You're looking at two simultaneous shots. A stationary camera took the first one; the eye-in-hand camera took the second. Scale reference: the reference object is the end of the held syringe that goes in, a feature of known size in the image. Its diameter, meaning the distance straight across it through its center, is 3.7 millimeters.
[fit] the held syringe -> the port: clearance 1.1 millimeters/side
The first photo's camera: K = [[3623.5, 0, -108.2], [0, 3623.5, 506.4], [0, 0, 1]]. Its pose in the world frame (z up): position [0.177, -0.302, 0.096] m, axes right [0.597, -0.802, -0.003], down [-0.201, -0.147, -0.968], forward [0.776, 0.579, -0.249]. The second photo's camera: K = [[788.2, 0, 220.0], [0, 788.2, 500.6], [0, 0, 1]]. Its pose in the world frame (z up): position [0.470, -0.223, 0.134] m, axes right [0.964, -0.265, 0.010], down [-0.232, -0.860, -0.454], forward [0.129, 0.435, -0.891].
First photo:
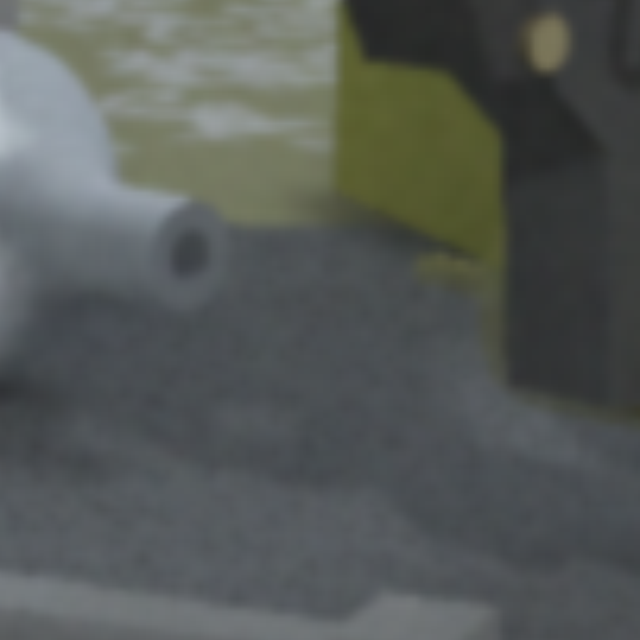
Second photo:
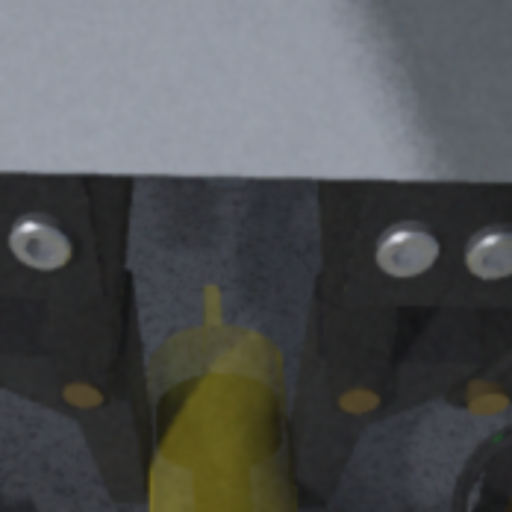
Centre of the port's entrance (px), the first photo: (190, 255)
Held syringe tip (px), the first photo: (423, 269)
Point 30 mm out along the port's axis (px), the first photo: (390, 297)
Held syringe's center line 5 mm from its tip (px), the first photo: (461, 276)
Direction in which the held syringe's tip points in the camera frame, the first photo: [-0.65, -0.19, 0.73]
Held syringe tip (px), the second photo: (211, 290)
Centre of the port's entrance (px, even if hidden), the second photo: (225, 162)
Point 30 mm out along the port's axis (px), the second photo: (226, 277)
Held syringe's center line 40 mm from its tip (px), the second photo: (222, 495)
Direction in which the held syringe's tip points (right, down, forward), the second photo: [-0.05, -0.89, 0.45]
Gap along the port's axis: 37 mm
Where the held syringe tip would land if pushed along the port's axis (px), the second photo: (211, 144)
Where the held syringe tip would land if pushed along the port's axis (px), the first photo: (171, 219)
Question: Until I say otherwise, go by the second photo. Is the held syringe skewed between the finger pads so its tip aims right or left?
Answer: Left
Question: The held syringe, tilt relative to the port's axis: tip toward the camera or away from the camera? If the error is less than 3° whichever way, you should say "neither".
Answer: neither
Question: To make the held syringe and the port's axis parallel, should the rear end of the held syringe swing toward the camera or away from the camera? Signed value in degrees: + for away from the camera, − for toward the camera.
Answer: -0.4
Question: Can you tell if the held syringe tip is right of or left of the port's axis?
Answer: Left
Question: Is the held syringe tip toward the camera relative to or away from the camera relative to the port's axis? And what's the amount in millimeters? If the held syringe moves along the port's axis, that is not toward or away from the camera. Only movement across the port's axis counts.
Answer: Toward, 4 mm
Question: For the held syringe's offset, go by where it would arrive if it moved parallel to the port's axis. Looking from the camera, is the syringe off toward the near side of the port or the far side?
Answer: Near side
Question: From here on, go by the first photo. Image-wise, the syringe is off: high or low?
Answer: High
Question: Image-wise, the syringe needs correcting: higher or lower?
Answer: Lower
